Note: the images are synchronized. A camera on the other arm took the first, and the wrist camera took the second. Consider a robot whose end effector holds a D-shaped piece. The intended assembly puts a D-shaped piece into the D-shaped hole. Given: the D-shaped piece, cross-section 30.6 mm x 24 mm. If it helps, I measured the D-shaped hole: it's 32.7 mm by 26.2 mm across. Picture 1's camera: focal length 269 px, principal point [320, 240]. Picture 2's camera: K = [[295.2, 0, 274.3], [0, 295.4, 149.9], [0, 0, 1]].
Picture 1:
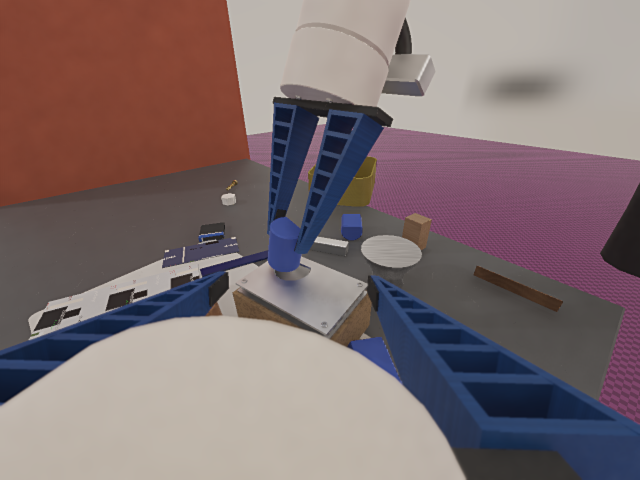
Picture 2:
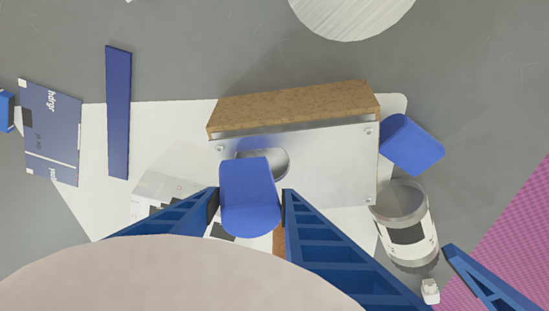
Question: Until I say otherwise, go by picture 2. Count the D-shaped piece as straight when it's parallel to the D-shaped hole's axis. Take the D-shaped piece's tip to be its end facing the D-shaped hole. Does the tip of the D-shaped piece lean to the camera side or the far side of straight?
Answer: It leans to the far side, by 4.5°.

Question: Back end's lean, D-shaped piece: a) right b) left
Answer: a

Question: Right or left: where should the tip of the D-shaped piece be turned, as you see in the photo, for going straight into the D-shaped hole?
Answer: right

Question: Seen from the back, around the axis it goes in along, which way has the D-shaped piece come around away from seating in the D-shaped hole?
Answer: Clockwise

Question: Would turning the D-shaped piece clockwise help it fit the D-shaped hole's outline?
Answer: No.

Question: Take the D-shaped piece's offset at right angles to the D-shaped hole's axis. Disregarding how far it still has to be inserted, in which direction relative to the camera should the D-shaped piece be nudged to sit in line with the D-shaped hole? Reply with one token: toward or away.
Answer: toward

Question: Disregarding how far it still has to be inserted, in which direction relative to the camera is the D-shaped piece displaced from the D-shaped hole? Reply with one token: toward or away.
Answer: away

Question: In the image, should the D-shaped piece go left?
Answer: No

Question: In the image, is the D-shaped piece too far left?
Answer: Yes
